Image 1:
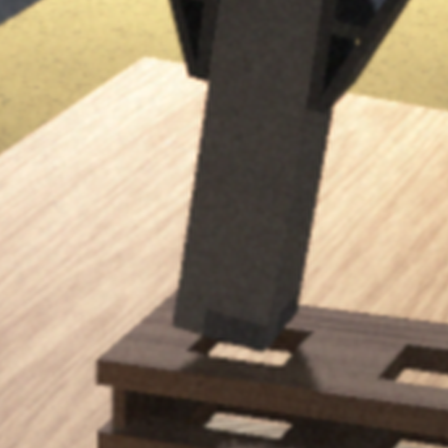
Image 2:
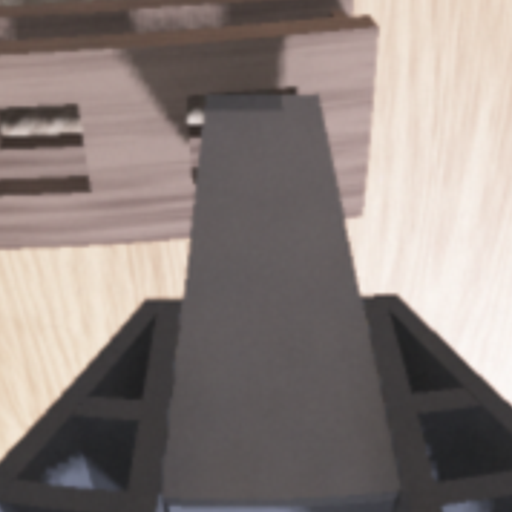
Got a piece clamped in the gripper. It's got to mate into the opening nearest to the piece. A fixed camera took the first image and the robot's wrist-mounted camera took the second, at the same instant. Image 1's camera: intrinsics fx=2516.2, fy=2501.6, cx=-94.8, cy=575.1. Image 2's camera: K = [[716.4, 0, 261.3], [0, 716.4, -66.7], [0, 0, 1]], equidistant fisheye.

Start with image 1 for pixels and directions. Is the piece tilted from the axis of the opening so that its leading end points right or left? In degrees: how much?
7° left

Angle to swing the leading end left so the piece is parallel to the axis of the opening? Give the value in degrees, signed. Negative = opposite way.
-7

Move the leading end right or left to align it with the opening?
Right

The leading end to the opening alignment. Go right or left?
Right

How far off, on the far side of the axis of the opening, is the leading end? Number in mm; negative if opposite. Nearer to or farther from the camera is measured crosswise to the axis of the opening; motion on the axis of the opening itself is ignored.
-0.7

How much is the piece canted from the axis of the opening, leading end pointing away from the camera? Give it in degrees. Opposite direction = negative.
8

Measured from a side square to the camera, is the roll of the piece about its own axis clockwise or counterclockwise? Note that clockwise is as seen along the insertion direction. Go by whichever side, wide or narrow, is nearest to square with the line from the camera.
Clockwise
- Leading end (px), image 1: (234, 321)
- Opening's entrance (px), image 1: (249, 341)
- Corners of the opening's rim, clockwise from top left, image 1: (184, 351), (219, 318), (314, 331), (281, 365)
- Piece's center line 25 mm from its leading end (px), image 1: (252, 214)
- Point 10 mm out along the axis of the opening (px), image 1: (251, 296)
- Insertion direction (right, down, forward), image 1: [0.03, 0.90, 0.44]
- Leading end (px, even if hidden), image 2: (262, 142)
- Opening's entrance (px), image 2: (243, 137)
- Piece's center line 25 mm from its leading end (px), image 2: (265, 219)
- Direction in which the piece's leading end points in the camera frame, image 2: [-0.02, -0.23, 0.97]
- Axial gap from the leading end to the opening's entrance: 4.7 mm
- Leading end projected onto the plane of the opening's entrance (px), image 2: (258, 128)
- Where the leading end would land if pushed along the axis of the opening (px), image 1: (234, 342)
